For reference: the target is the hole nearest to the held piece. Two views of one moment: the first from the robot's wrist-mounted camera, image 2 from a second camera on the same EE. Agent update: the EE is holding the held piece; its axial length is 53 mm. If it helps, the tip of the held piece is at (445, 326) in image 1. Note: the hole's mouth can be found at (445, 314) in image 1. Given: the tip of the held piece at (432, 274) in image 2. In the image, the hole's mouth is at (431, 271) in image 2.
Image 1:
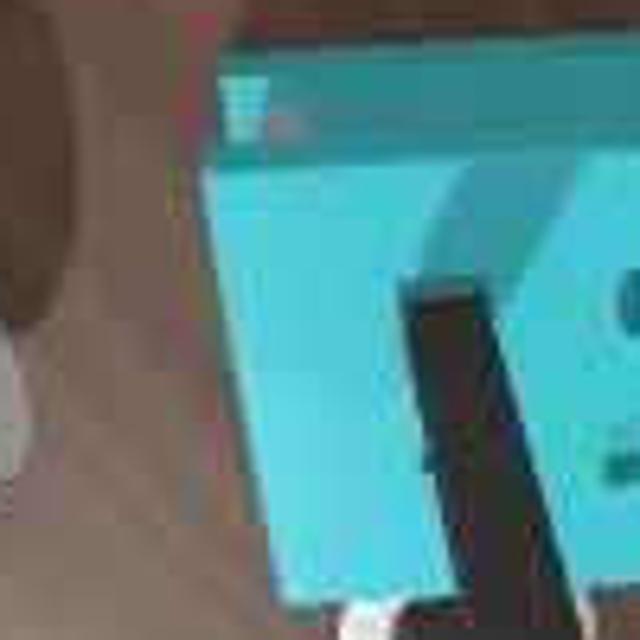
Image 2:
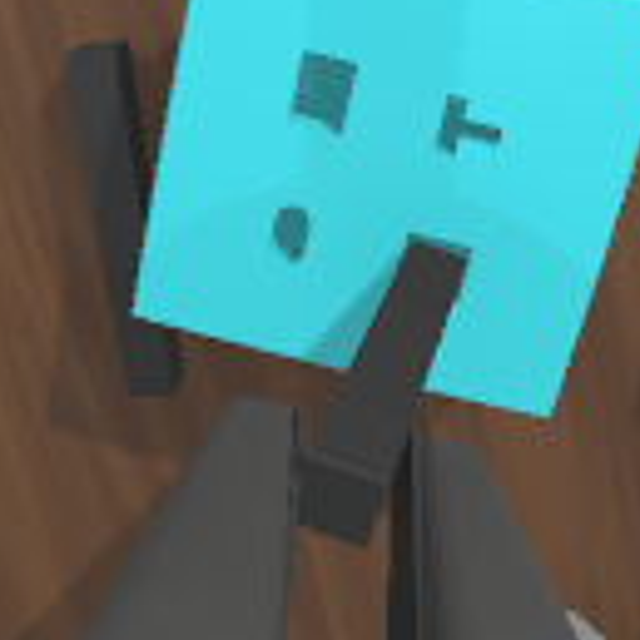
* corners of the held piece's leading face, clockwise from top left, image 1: (405, 299), (484, 290), (484, 353), (407, 361)
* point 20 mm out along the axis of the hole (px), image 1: (451, 465)
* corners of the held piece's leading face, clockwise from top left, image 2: (412, 239), (468, 257), (451, 308), (396, 290)
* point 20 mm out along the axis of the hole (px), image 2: (427, 342)
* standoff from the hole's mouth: 1.5 mm
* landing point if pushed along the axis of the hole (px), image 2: (432, 269)
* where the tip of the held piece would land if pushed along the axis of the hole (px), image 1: (445, 316)
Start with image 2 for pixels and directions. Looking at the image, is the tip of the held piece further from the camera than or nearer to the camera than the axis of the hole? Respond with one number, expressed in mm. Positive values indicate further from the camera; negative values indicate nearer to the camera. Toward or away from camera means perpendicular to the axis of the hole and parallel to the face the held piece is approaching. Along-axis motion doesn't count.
-0.2
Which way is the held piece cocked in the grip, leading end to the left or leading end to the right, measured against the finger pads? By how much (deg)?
right, 14°
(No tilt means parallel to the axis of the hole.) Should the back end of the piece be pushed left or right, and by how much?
Right, 7°
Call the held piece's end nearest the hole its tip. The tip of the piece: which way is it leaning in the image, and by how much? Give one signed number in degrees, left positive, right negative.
-7°
